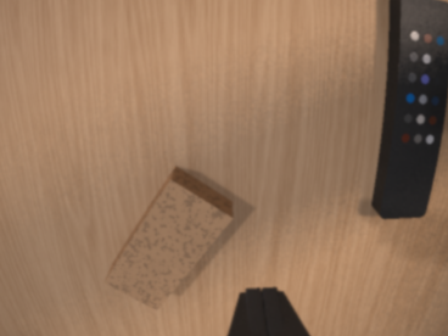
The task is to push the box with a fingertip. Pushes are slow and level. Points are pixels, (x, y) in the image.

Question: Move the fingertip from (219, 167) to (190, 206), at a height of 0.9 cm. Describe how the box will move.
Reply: It slides along with almost no turn.
